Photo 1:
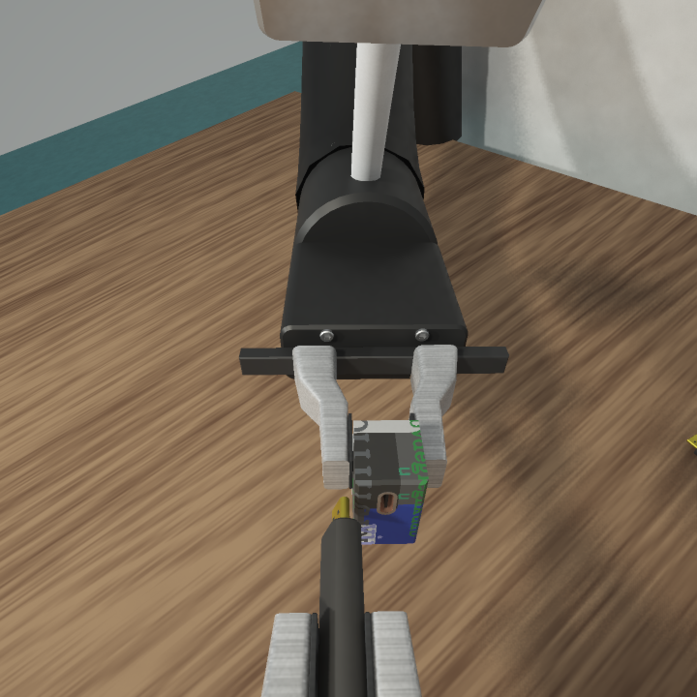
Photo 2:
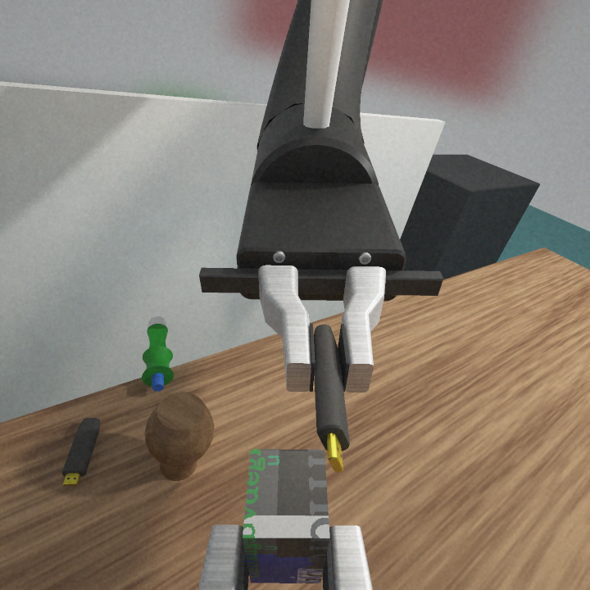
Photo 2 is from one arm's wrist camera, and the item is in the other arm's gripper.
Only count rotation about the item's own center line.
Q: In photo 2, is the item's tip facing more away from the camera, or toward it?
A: Toward
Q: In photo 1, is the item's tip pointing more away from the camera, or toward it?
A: Away
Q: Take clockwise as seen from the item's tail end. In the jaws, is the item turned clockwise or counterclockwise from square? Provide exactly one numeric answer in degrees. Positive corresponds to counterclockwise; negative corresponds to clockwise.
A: -19
